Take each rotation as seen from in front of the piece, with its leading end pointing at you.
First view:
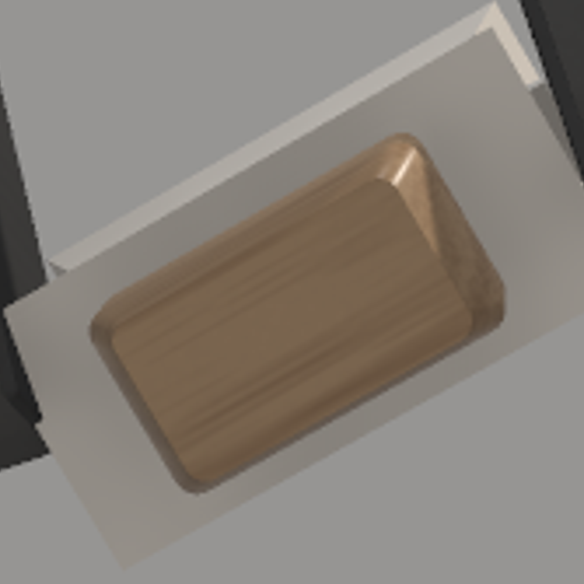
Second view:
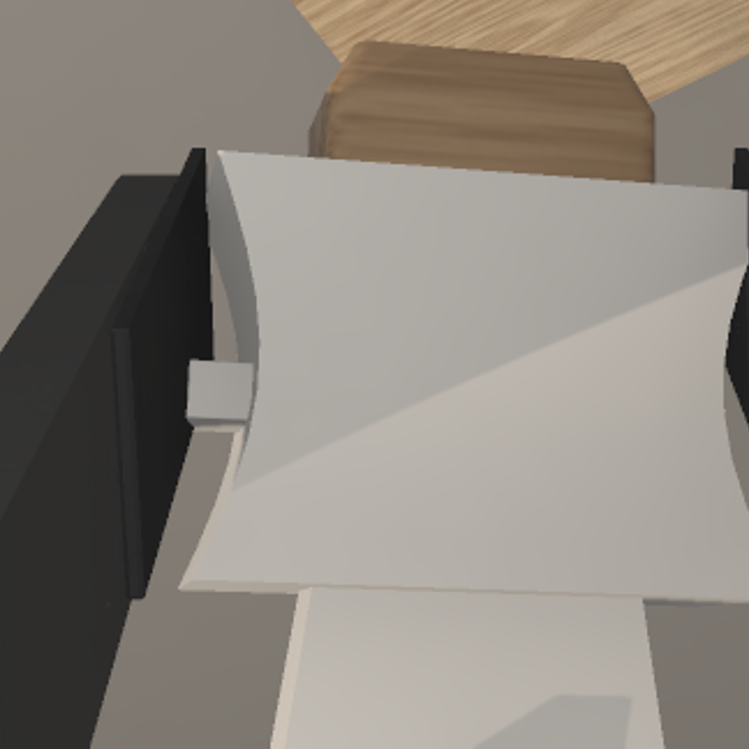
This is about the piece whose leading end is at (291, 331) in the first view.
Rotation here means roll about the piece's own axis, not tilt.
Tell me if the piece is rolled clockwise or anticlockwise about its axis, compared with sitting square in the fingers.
anticlockwise

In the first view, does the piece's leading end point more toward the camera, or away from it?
toward
